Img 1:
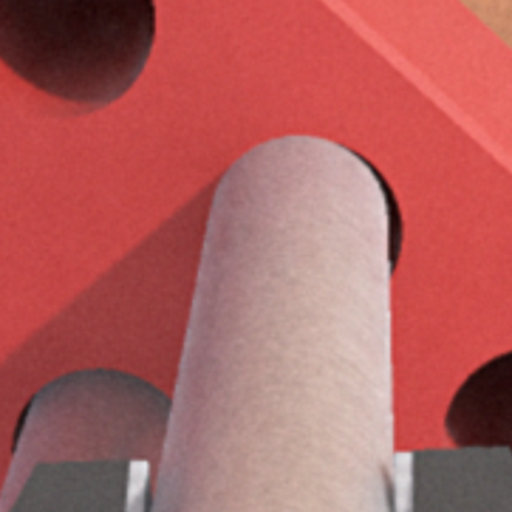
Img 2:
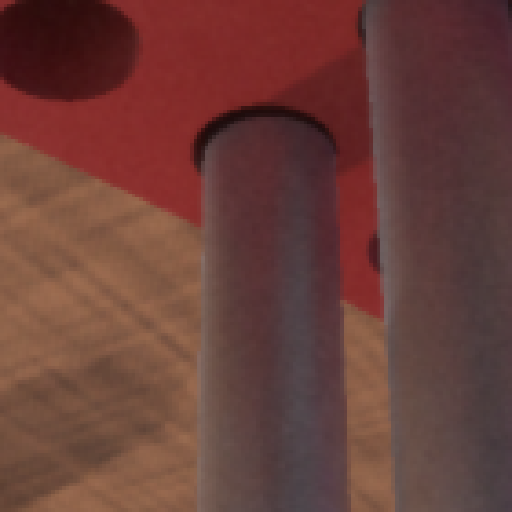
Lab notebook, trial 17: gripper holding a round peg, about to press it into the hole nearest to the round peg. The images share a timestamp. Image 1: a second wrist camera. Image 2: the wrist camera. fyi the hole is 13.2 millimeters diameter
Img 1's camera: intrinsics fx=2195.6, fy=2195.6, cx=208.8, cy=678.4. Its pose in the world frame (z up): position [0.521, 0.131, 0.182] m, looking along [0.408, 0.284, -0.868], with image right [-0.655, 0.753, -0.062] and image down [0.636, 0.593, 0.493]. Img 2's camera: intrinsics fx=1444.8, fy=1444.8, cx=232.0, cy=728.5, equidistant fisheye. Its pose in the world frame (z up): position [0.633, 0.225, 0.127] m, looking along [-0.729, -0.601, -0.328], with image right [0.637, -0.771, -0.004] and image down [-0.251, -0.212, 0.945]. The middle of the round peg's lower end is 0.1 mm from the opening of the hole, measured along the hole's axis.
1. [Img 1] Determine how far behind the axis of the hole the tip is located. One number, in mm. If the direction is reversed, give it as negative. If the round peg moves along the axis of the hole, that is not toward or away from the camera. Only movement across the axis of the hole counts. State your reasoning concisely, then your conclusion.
Img 1: tip at [298, 223], hole at [305, 234]
Img 2: tip at [270, 160], hole at [264, 153]
Let g be the gap along the axis, d the offset away from img 1's camera, and s the offset to the right in img 1
s ≈ -0.5 mm
In img 1 it looks -0.7 mm out along the axis: 0.31 g + 0.95 d + 0.01 s = -0.7
In img 2 it looks 0.7 mm out along the axis: 0.74 g - 0.67 d - 0.04 s = 0.7
Solving: g = 0.2 mm, d = -0.8 mm
So: -0.8
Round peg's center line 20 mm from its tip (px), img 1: [289, 328]
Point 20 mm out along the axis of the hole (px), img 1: [297, 340]
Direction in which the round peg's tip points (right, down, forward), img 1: [0.06, -0.49, 0.87]
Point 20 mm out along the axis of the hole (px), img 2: [266, 331]
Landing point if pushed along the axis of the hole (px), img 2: [270, 159]
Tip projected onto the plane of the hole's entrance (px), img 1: [298, 222]
